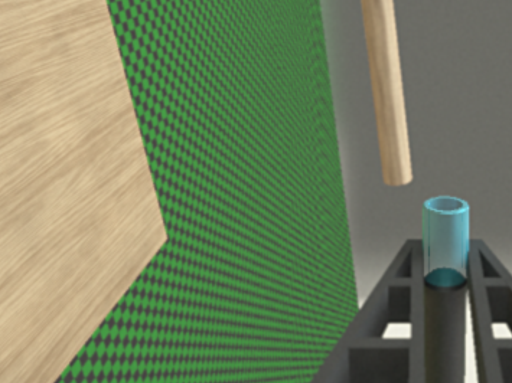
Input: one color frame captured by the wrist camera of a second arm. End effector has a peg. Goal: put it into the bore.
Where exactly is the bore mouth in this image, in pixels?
(445, 204)
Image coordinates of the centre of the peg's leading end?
(397, 179)
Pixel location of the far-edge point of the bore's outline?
(445, 197)
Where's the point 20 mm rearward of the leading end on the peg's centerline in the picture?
(387, 95)
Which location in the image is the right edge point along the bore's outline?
(462, 204)
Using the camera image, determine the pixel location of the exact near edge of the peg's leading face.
(397, 185)
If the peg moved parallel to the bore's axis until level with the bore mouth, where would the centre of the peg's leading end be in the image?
(397, 213)
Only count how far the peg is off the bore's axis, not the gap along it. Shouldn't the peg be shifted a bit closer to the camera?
No
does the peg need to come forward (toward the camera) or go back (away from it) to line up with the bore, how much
back, 6.2 mm
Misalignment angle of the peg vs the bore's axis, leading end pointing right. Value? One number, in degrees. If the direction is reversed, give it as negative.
6
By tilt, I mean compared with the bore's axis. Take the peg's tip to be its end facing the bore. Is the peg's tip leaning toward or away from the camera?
It's leaning away from the camera.
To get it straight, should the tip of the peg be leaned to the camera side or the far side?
Lean it 5° to the camera side.
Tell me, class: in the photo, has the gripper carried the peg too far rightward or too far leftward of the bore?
It has carried it too far leftward.
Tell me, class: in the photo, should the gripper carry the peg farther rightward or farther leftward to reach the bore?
It should carry it farther rightward.
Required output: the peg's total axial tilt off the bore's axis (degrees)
7
